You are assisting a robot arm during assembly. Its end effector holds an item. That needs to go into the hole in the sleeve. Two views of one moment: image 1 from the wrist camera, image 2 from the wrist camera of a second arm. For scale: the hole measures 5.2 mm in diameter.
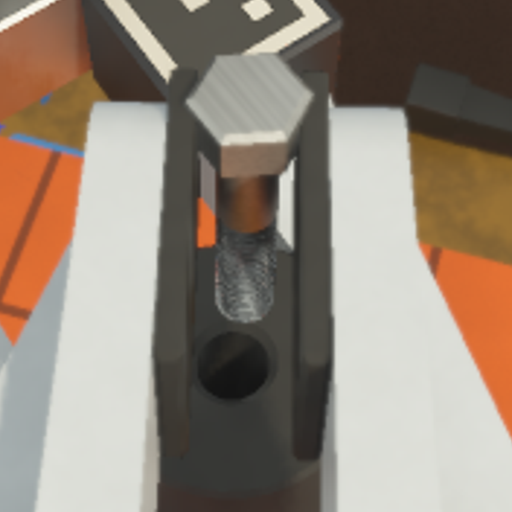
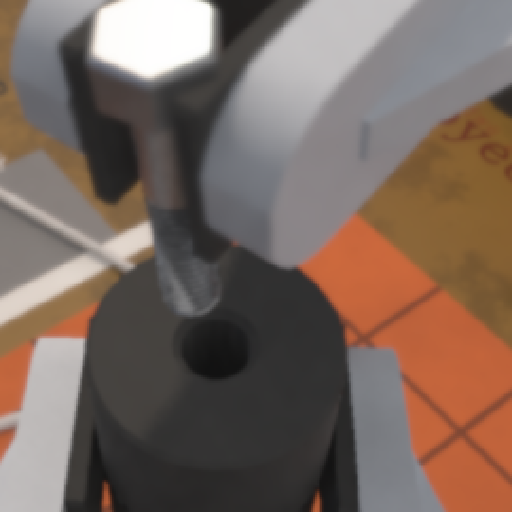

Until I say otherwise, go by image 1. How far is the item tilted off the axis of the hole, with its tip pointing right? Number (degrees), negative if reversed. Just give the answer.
-4
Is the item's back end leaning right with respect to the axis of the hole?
yes
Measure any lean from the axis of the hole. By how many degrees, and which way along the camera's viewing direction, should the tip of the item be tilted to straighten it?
2° away from the camera
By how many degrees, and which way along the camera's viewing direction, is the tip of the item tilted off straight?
2° toward the camera
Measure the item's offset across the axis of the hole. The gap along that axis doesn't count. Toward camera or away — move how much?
1.1 mm toward the camera.
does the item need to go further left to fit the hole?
yes
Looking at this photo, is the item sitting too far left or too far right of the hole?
It's sitting too far right.
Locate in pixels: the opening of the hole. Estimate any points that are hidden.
(232, 361)
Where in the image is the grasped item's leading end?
(244, 298)
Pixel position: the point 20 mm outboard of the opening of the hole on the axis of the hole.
(213, 221)
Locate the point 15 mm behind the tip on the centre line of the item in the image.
(247, 173)
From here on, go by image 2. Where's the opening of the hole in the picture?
(216, 344)
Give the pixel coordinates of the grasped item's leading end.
(191, 293)
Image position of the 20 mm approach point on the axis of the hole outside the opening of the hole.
(221, 163)
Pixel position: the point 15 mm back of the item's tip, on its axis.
(169, 141)
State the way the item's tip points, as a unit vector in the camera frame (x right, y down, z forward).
[0.08, 0.58, 0.81]
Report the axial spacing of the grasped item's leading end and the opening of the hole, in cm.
0.72
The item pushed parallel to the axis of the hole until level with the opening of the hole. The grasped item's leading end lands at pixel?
(192, 348)
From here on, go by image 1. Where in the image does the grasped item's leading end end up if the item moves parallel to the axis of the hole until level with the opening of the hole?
(249, 344)
